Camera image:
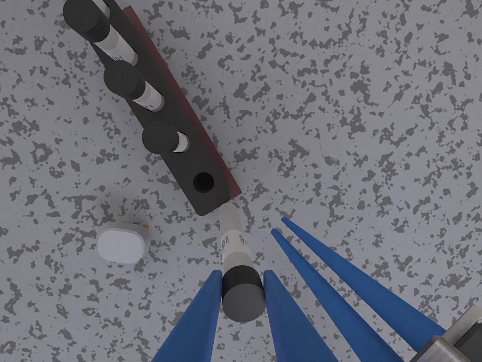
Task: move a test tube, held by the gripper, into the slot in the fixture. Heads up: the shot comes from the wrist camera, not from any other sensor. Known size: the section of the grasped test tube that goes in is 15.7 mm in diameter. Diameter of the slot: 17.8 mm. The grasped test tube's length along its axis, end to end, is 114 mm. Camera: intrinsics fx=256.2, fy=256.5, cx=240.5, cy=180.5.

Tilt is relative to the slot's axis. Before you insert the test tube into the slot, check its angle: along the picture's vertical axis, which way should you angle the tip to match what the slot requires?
Down
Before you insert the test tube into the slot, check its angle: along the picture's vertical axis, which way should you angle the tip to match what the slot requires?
Down
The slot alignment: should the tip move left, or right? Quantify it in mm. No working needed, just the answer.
left, 20.3 mm
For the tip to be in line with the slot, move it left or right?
left
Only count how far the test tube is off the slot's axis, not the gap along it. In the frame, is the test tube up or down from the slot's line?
It's down from the line in the frame.
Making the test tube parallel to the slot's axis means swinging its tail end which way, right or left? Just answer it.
left
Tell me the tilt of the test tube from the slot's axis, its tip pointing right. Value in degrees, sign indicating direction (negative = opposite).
-3
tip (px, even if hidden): (227, 210)
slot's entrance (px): (203, 182)
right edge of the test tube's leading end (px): (236, 210)
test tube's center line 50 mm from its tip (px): (232, 236)
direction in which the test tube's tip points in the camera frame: [-0.11, -0.23, 0.97]
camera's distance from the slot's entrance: 21.7 cm
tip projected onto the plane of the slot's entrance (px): (227, 210)
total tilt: 8°
